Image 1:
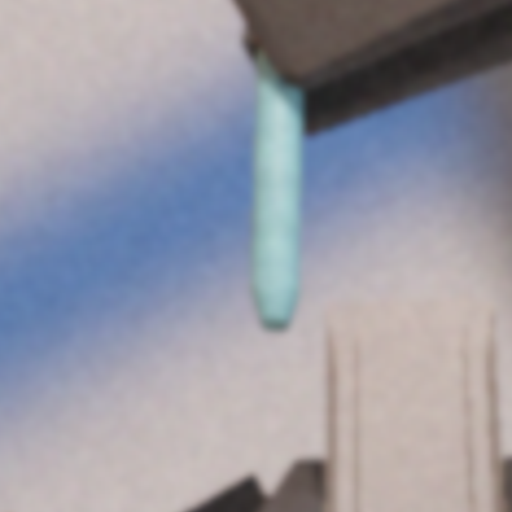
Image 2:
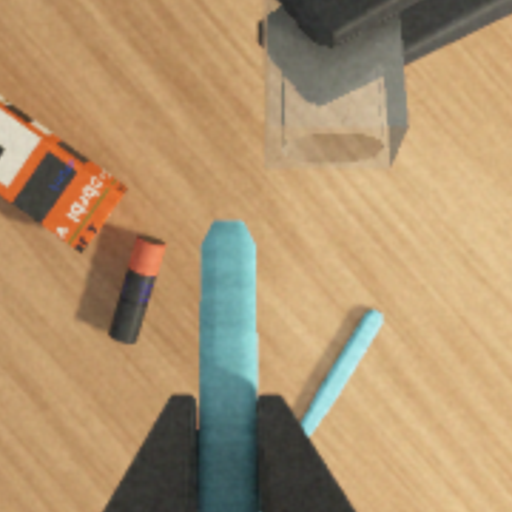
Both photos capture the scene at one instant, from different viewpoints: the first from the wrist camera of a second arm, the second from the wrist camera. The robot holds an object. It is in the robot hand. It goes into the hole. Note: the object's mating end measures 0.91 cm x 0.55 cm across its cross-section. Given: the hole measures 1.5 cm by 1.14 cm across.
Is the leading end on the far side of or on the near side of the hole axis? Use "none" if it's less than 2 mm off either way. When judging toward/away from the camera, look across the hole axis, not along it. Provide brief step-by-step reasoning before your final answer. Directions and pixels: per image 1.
Image 1: leading end at [274, 325], hole at [409, 334]
Image 2: leading end at [228, 223], hole at [332, 148]
Let g be the gap along the axis, d the offset away from image 1's camera, and s the offset to the right in image 1
s ≈ -14.8 mm
In image 1 it looks 1.2 mm out along the axis: 0.95 g - 0.33 d - 0.02 s = 1.2
In image 2 it looks -17.7 mm across the axis (right is positive): -1.0 d + 0.07 s = -17.7
Solving: g = 6.7 mm, d = 16.7 mm
So: Far side
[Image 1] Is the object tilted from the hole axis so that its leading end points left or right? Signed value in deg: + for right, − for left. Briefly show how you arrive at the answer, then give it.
Leading end at [274, 325]
20 mm back along its center line: [277, 170]
If it were straight, that would be at [277, 170]
The difference has a component of 0.0 px right
At about 8.12 px/mm, that's 0.0 / 8.12 = 0.0 mm
Its back end leans asin(0.0 / 20) = 0° that way
So: 0
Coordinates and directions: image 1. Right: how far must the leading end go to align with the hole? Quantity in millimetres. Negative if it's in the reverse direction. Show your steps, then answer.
Leading end at [274, 325], hole at [409, 334]
Gap along the axis ≈ 6.8 mm
Pushed straight in, it lands at [273, 382]
Its miss has a component of 136.1 px left
Scale that way ≈ 9.21 px/mm
Offset = 136.1 / 9.21 = 14.8 mm
So: +14.8
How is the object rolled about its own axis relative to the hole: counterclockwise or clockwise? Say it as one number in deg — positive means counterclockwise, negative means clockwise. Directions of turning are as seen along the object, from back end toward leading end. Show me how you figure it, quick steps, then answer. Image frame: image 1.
Across its leading end, its midline runs from [260, 325] to [288, 325]
Matched to the hole, that would run from [260, 325] to [288, 325]
So it's rolled about 0°
So: 0
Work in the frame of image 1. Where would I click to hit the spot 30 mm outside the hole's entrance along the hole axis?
[402, 81]
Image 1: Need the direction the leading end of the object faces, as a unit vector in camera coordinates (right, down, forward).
[-0.01, 0.88, -0.47]
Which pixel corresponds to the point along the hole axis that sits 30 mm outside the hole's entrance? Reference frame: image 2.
[341, 346]
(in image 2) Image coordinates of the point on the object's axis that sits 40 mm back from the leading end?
[227, 476]
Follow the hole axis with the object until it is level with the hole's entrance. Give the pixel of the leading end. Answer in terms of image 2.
[228, 185]
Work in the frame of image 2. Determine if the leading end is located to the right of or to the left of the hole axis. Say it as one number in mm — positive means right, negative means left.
-16.7
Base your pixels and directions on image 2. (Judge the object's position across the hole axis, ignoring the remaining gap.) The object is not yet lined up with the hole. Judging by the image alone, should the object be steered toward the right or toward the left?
Toward the right
